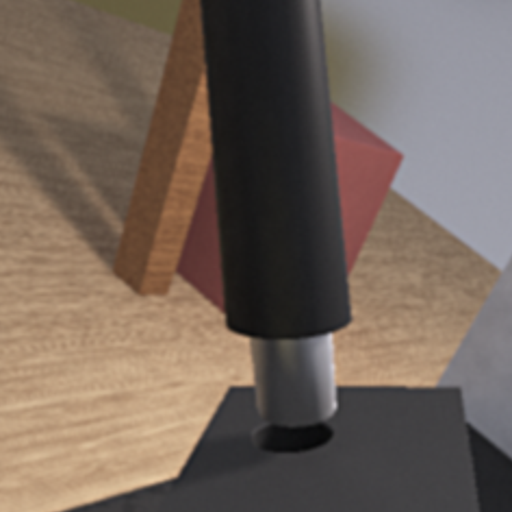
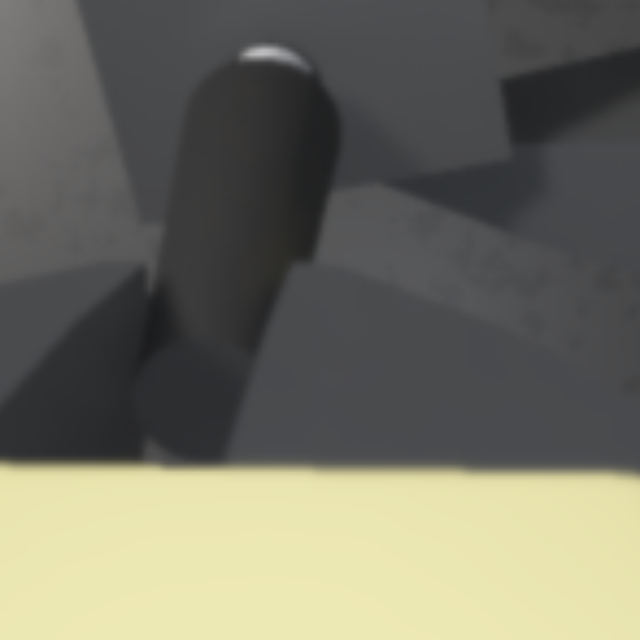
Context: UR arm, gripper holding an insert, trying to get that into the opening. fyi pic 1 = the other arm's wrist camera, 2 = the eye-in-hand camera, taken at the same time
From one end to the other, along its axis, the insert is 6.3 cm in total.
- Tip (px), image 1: (297,411)
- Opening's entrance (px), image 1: (291,434)
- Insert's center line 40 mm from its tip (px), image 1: (264,45)
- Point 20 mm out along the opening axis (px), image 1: (277,283)
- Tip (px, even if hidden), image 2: (271,93)
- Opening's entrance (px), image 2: (272,93)
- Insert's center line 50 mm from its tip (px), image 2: (225,310)
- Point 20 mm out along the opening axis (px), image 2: (258,160)
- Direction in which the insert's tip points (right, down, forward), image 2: [0.01, -0.44, 0.90]
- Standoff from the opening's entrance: 4 mm
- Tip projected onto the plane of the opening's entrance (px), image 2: (273,83)
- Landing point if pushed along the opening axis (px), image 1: (299,435)

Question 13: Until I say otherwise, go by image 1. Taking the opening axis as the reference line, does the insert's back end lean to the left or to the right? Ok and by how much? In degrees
0 deg

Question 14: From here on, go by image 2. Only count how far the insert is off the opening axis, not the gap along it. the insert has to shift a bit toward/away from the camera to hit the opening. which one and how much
away, 1 mm

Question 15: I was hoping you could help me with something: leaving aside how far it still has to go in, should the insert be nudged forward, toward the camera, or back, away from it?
back
